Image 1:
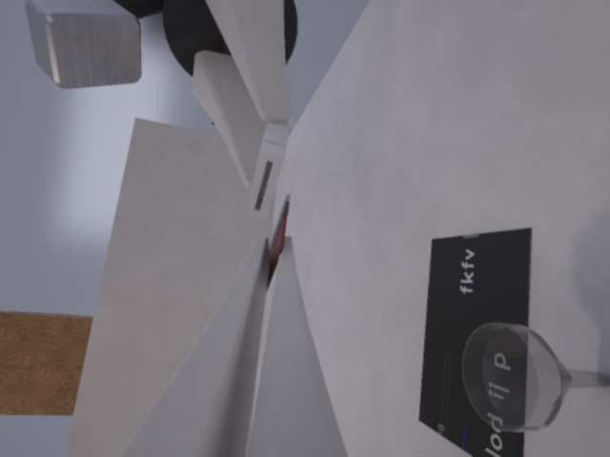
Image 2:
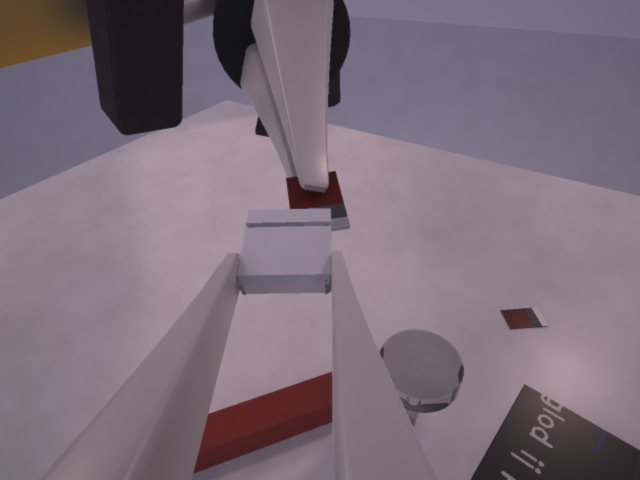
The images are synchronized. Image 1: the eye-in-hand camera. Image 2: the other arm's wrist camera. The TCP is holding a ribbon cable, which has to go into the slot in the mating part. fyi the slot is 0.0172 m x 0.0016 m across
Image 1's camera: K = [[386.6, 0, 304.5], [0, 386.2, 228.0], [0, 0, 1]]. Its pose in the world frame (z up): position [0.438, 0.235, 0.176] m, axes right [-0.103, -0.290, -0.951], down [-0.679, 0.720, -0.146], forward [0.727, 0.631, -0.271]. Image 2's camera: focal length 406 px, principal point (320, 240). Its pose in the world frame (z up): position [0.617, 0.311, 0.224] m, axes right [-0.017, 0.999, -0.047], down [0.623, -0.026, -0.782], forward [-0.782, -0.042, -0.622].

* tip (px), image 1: (280, 218)
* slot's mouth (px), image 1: (263, 187)
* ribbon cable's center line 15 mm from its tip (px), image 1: (276, 248)
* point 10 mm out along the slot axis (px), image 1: (258, 209)
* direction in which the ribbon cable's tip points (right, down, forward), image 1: [0.02, -0.53, 0.85]
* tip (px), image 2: (321, 231)
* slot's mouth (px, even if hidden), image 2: (290, 218)
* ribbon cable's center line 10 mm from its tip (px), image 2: (317, 208)
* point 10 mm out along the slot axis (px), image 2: (292, 194)
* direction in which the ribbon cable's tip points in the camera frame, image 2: [0.14, 0.74, -0.66]
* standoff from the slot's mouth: 0.14 cm
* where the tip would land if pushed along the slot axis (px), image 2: (321, 235)
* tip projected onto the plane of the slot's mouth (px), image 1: (280, 215)
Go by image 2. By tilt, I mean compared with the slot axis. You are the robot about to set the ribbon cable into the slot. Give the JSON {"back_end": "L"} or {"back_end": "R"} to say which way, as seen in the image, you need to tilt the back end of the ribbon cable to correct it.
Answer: {"back_end": "R"}
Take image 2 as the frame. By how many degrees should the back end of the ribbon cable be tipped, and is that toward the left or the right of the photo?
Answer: 8°, toward the right.
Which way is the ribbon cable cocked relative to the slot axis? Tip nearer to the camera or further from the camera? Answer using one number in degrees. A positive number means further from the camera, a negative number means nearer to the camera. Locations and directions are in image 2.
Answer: 0
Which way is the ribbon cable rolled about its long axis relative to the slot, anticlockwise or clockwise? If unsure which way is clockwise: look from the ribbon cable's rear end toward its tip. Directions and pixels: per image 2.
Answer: clockwise
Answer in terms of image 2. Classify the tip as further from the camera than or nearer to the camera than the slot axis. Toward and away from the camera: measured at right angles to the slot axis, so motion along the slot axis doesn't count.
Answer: further
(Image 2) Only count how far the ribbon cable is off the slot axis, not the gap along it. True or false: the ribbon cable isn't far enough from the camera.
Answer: False
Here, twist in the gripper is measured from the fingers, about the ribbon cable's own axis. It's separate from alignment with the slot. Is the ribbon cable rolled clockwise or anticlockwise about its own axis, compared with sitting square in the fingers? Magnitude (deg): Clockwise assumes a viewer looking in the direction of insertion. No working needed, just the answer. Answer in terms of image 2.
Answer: clockwise, 22°
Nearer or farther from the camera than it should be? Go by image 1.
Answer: farther
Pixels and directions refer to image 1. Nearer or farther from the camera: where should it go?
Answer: nearer
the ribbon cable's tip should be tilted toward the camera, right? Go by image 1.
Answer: yes
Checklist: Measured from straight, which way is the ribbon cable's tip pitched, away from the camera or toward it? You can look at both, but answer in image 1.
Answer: The tip is pitched 8° away from the camera.
